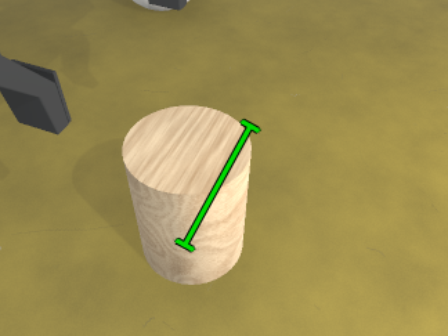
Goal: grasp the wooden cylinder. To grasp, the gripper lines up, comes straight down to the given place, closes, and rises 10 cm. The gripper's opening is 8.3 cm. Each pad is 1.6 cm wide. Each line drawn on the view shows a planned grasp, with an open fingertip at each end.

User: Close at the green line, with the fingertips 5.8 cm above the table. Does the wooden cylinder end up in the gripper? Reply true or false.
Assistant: true
